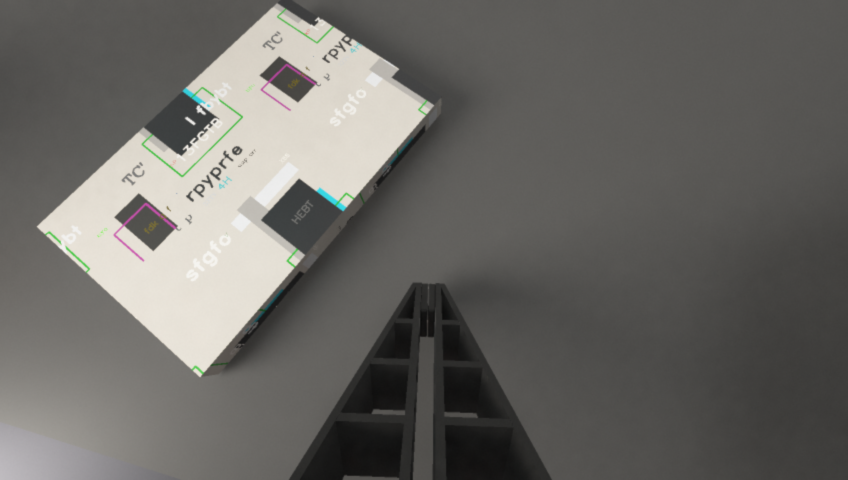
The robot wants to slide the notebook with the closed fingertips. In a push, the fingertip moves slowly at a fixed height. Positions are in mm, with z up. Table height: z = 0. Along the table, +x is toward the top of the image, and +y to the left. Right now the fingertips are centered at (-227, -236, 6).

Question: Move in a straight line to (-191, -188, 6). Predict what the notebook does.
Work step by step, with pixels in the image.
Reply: The push goes from (428, 296) to (301, 200).
In the image, it goes mostly left.
The center of mass is at (255, 165).
The push's line passes through the center of mass.
Pushing left, through the center of mass, slides it with almost no turn.
Answer: It slides along with almost no turn.
